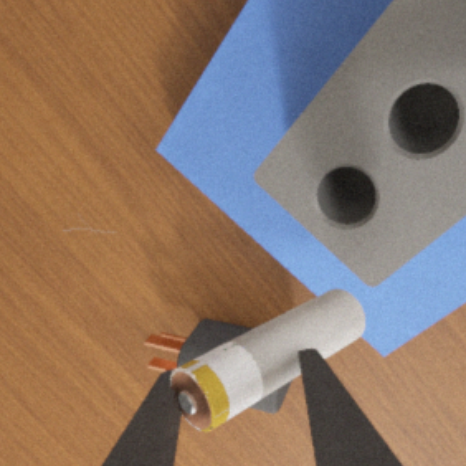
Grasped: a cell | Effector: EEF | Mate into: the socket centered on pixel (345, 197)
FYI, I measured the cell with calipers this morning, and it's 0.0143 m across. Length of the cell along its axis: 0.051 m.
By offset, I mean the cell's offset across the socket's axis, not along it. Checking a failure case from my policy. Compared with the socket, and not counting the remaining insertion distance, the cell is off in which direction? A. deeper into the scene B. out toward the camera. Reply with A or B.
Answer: A

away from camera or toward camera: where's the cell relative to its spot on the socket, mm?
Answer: away from camera, 22.2 mm

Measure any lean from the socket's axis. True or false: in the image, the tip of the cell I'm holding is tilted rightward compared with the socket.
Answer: True

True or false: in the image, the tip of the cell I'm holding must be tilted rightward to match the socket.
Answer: False
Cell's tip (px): [343, 314]
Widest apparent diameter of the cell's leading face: 56 px
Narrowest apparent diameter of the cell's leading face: 40 px
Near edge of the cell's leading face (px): [352, 293]
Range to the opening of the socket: 14.1 cm
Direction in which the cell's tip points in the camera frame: [0.73, -0.37, 0.57]
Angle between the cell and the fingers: 46.4 degrees
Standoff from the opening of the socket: 16.1 mm
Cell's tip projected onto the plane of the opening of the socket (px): [354, 284]
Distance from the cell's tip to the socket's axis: 25.1 mm
